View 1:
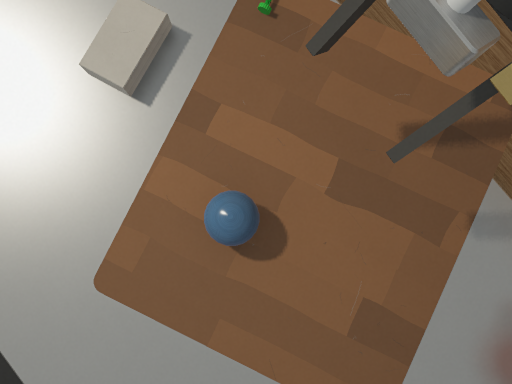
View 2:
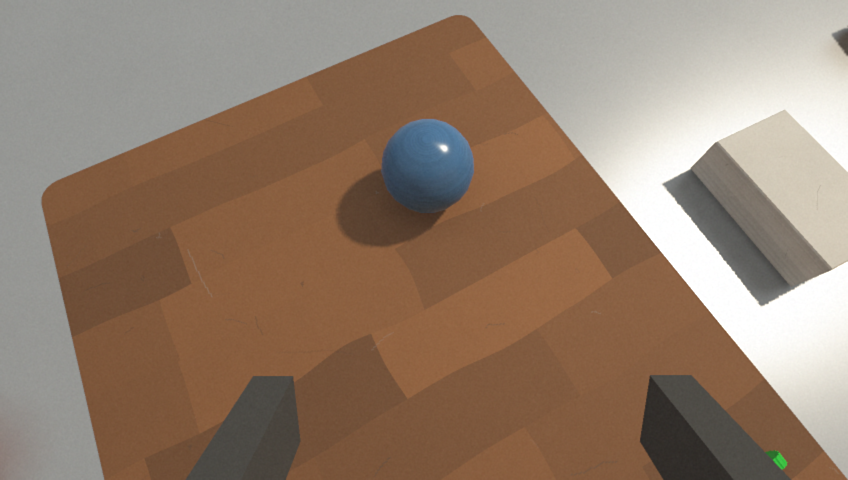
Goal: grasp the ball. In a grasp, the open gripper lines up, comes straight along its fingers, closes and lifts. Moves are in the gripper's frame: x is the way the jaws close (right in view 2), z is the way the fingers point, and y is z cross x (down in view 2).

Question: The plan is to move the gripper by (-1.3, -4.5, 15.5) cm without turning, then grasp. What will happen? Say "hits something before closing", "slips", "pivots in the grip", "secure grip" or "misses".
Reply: secure grip

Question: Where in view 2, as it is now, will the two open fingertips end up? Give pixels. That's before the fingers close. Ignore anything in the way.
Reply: (343, 170) and (510, 168)

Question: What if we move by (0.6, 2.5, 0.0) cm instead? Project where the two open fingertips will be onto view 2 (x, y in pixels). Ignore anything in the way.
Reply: (324, 477) and (651, 478)

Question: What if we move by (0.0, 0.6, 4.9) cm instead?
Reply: (335, 339) and (583, 338)
